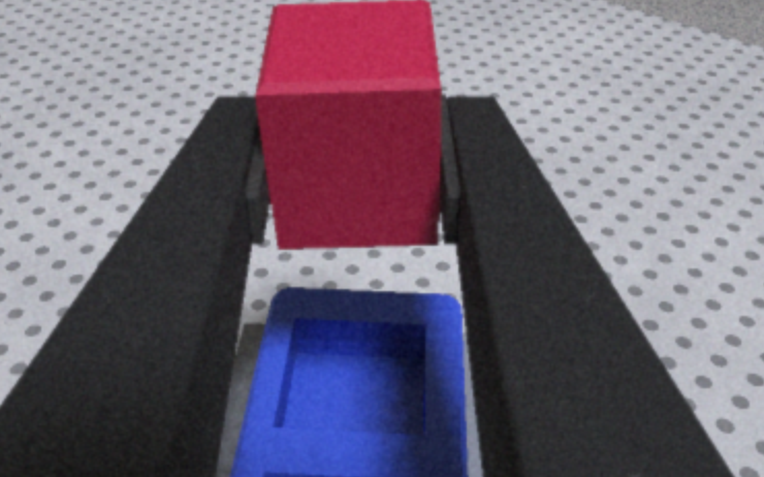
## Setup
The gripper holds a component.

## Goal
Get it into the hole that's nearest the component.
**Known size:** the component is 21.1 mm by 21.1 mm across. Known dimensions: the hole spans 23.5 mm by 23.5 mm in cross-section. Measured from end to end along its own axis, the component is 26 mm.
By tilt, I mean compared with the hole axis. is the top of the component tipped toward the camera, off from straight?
yes
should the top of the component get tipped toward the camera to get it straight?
no
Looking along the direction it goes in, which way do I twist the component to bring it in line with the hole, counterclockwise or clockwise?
Twist it 3.7° clockwise.
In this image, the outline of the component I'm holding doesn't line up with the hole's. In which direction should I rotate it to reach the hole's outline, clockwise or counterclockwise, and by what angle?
Clockwise, 3.7°.
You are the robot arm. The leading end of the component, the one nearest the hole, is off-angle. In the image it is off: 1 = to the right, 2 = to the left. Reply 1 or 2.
1
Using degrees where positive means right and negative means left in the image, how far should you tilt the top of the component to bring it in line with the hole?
2.3°
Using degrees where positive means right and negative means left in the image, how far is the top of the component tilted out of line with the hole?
-2.3°
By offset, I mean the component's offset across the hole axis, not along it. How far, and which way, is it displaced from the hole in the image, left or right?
1.0 mm right
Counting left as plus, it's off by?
-1.0 mm
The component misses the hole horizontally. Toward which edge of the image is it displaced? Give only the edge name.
right
